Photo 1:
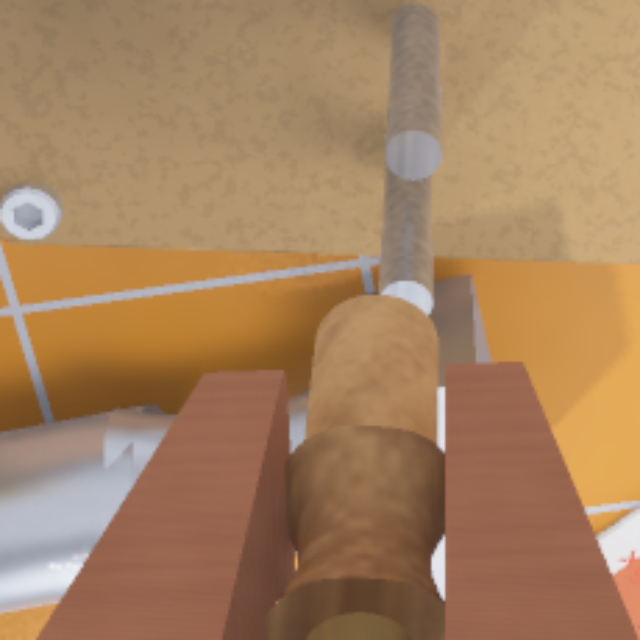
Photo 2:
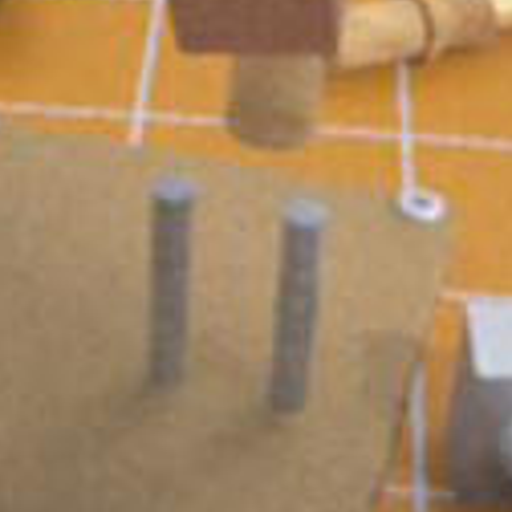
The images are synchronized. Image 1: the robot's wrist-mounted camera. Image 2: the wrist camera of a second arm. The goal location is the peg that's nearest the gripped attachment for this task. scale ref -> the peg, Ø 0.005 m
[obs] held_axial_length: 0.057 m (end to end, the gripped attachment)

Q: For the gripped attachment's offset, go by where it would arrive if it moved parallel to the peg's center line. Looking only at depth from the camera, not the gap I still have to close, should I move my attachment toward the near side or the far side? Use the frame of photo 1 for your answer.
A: Toward the far side.

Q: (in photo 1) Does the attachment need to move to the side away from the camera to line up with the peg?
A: Yes

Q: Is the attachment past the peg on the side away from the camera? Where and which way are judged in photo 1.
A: No

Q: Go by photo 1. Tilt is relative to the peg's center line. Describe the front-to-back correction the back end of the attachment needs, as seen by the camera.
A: Leaning toward the camera

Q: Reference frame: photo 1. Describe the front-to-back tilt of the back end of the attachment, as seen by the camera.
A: Leaning away from the camera

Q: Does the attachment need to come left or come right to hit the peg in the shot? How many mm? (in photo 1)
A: Right, 2.3 mm

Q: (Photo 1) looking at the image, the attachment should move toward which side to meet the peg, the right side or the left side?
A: the right side
